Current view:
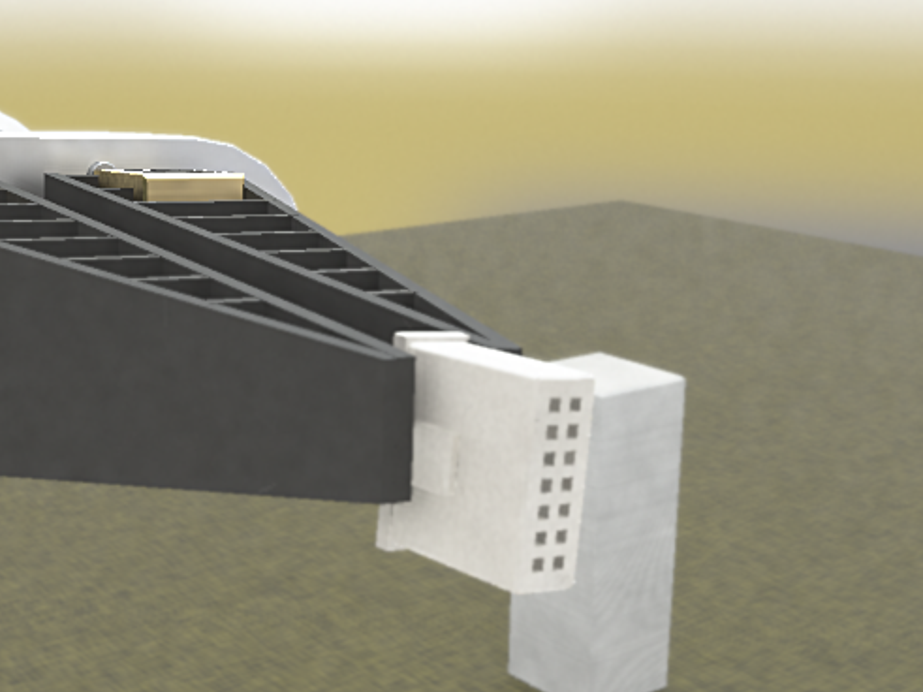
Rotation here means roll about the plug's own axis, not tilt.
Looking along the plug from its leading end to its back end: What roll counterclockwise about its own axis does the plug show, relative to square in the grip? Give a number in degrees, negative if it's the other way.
-3

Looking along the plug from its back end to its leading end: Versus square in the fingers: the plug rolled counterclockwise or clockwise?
counterclockwise

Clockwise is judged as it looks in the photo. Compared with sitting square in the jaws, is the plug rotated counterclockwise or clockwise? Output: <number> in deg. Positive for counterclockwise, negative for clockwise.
-3

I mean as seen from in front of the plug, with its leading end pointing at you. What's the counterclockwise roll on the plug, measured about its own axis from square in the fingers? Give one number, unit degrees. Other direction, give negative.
-3

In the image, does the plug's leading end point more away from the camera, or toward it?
toward
